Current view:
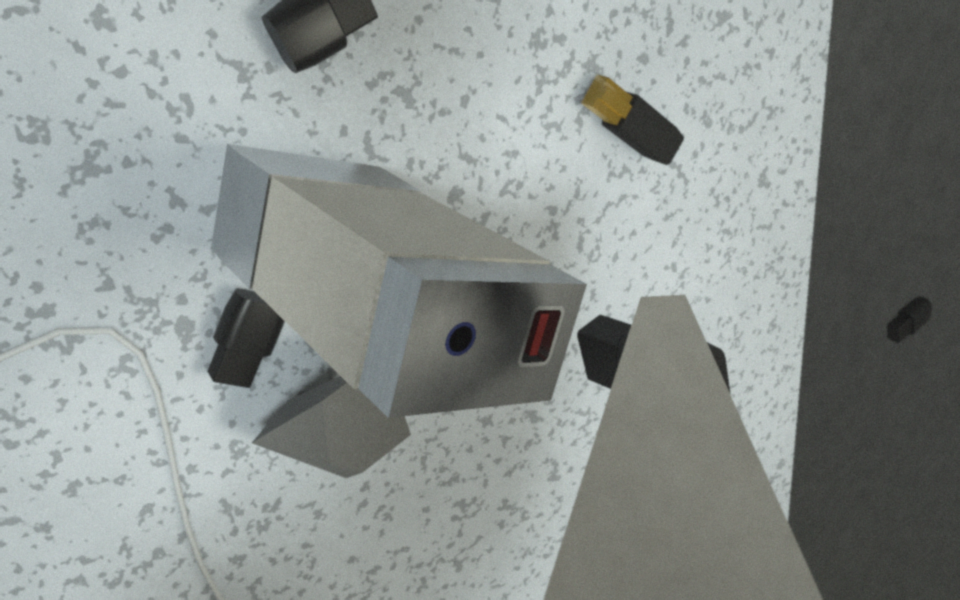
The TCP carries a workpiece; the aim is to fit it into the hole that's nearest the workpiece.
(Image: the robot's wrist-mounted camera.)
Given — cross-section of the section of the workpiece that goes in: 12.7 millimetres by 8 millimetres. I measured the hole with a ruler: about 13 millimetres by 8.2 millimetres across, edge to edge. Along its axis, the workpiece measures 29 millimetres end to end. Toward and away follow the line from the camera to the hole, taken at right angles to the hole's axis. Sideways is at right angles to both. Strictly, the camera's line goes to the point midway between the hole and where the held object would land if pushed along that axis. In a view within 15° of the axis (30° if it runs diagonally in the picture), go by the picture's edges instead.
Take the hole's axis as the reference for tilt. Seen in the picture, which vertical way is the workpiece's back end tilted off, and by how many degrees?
Up, 8.5°
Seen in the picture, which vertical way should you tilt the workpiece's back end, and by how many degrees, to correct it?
Down, 8.5°
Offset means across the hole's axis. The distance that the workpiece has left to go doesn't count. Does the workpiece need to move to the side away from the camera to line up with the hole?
Yes
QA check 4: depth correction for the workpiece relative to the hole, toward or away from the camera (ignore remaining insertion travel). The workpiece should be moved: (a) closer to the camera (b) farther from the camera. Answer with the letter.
b
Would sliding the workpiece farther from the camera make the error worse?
No
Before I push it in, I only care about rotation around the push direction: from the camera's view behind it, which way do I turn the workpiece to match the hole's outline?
Clockwise
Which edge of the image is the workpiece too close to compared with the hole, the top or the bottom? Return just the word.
top
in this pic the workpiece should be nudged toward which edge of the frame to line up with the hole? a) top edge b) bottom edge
b
